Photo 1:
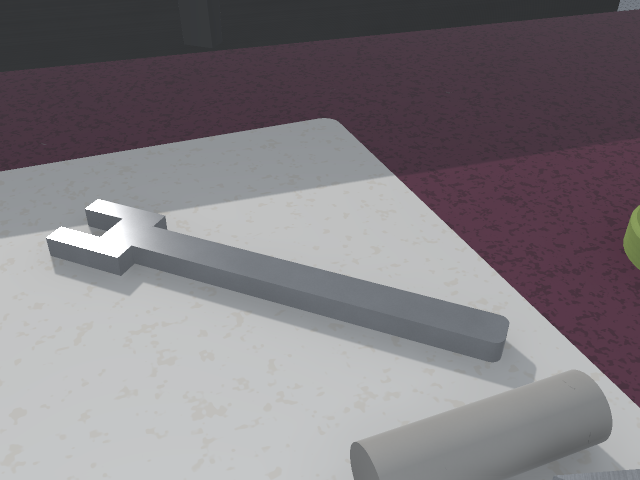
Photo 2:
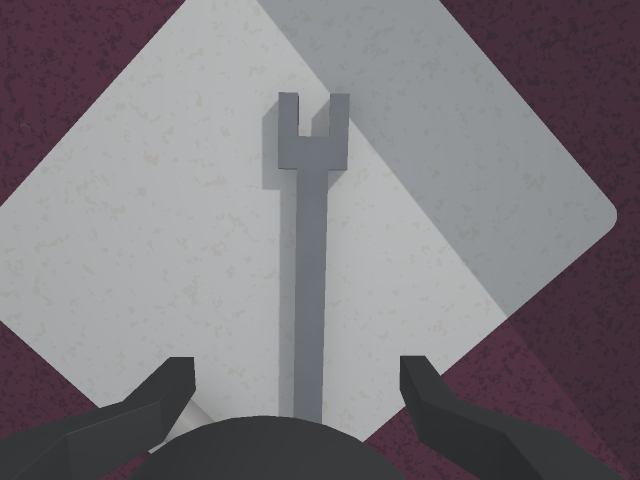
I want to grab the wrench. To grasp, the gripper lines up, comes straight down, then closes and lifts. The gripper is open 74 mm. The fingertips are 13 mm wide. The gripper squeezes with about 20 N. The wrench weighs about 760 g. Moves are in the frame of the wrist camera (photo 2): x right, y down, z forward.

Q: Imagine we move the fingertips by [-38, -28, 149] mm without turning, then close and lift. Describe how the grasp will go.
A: A finger hits the wrench on the way in.

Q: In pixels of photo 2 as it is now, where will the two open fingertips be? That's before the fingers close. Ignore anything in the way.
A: [212, 265] and [307, 265]

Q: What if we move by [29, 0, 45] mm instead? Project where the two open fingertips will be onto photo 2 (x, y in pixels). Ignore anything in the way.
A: [286, 339] and [438, 338]

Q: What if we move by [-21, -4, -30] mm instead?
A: [81, 399] and [348, 397]

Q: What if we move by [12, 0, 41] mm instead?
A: [250, 341] and [405, 340]

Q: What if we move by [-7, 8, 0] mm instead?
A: [176, 396] and [380, 395]

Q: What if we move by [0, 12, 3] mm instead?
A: [197, 403] and [397, 402]

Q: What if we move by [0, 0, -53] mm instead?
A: [107, 467] and [456, 466]

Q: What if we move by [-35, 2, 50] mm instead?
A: [159, 341] and [307, 340]
